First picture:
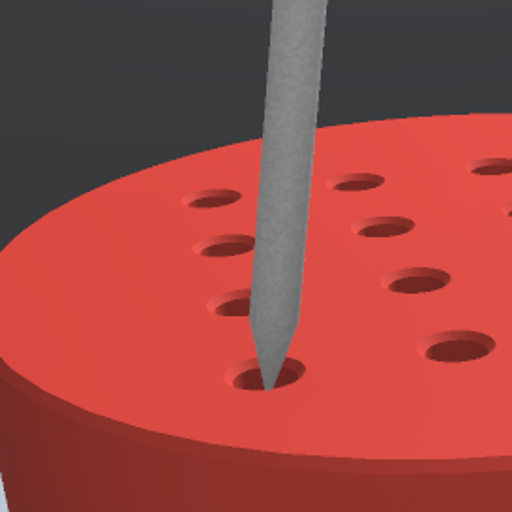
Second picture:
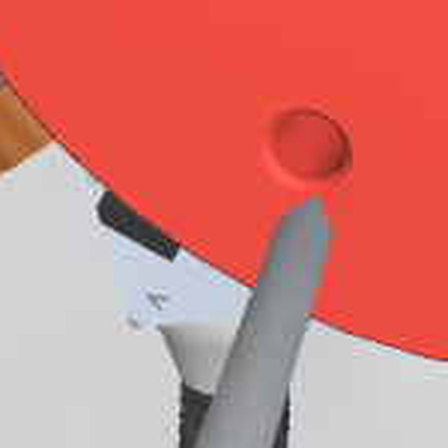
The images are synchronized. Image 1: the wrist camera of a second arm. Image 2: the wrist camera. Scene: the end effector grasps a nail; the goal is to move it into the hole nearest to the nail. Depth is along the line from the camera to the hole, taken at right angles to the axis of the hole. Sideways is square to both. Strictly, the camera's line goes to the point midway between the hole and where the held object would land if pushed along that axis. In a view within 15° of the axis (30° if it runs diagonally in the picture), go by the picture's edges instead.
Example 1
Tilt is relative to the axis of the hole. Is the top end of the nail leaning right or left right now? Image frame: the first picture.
Right
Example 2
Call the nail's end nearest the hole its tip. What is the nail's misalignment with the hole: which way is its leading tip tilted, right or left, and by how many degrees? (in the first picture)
Left, 10 degrees
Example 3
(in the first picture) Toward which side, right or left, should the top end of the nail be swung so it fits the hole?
left
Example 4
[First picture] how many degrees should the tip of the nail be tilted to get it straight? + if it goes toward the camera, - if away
-4°
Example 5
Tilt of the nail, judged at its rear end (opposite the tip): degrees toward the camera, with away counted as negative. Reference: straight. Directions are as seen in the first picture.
-4°
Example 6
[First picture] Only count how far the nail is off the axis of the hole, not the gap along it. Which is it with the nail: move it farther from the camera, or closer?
Move it farther from the camera, 4 mm.
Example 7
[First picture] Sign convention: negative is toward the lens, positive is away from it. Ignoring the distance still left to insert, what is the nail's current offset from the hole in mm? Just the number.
-4
